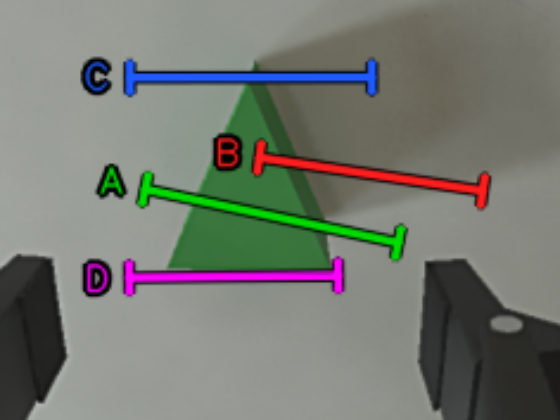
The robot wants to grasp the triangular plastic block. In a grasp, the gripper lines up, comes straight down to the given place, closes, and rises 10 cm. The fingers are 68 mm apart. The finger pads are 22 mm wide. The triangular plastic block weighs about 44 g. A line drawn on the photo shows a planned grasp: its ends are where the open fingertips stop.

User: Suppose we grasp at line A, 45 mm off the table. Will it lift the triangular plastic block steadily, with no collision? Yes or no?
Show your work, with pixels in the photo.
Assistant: Open fingertips: (145, 189) and (398, 242)
Way in: clear.
Between the pads: nothing. They close 6 mm short of it.
Answer: No
